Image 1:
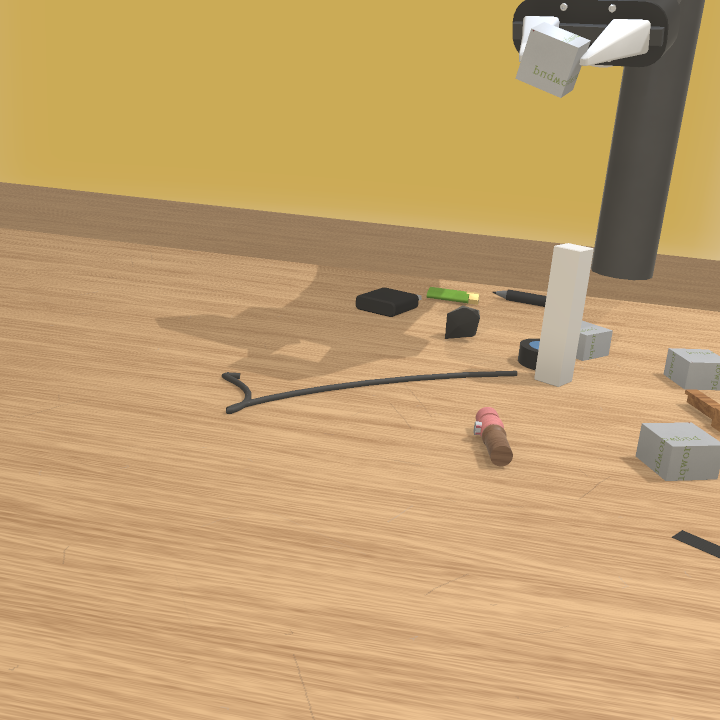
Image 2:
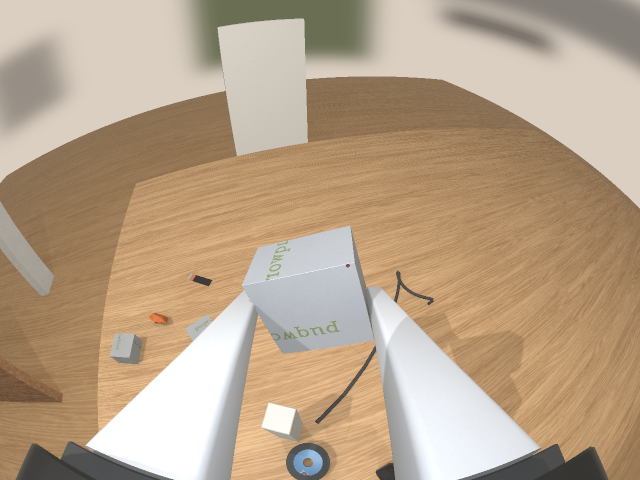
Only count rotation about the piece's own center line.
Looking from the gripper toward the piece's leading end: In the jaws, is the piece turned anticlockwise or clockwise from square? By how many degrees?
Anticlockwise, 17°
